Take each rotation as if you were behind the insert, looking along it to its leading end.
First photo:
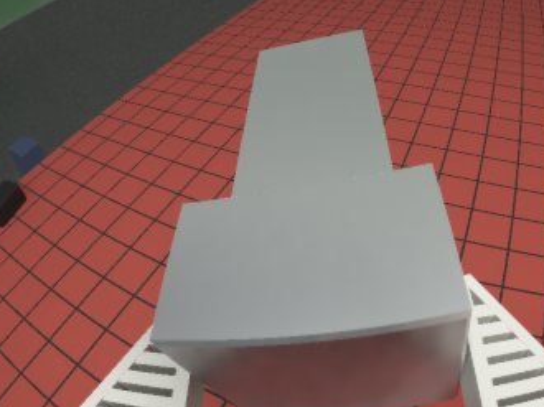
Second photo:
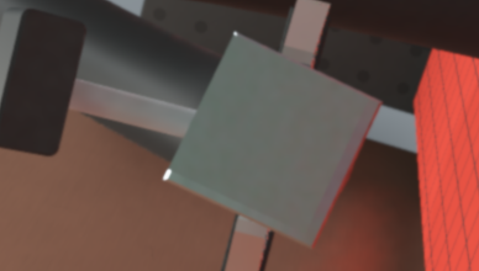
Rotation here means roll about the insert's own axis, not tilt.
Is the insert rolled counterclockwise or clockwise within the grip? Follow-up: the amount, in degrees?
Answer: Counterclockwise, 11°

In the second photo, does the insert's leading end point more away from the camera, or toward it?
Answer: Toward

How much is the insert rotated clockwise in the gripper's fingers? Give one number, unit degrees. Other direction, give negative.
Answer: -11
